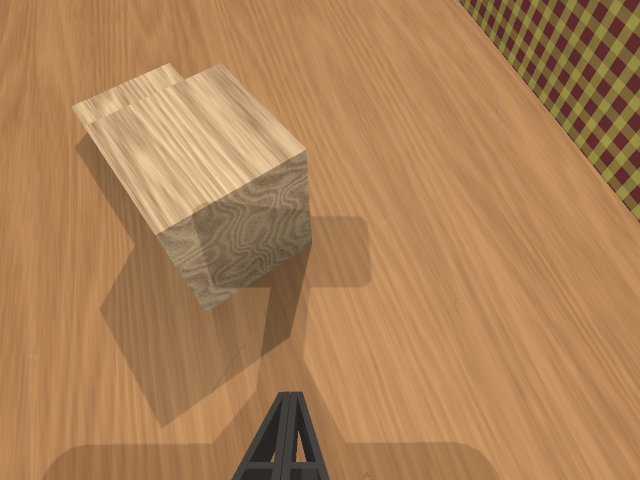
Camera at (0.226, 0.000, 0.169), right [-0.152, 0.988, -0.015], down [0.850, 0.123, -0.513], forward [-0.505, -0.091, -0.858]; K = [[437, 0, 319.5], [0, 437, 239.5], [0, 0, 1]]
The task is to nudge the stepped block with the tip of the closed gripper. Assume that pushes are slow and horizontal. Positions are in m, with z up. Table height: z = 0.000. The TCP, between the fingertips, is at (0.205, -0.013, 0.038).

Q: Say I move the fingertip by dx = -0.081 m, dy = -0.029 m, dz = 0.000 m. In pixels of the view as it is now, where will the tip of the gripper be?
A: (256, 176)

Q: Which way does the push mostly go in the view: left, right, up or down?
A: up

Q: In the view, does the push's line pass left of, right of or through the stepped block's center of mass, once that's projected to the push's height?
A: Right of it

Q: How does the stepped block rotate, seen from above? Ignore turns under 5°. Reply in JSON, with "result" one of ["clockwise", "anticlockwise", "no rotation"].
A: {"result": "anticlockwise"}
